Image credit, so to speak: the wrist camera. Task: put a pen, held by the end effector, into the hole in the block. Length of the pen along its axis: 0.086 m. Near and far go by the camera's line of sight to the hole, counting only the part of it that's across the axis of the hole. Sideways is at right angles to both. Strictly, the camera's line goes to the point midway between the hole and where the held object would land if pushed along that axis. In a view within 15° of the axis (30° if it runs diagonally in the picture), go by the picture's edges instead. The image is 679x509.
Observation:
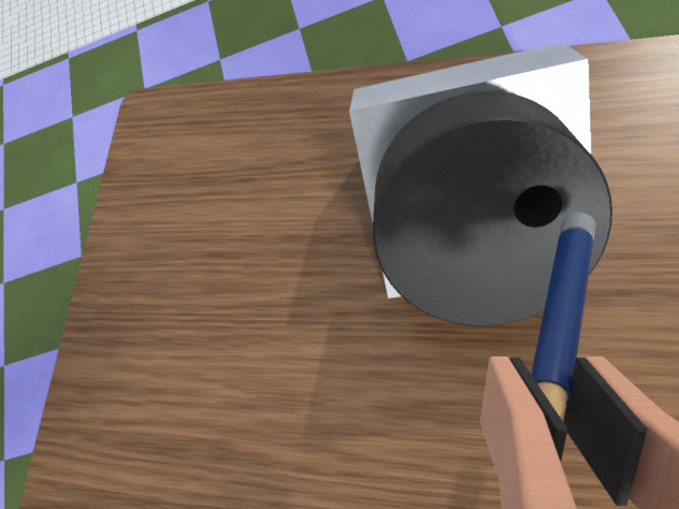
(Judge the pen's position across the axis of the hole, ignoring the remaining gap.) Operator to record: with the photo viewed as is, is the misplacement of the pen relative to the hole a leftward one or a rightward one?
Rightward
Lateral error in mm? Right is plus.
7.5 mm
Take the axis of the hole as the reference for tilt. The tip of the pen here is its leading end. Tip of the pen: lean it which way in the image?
Left
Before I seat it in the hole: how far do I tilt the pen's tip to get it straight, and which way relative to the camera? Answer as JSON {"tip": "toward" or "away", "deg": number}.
{"tip": "away", "deg": 2}
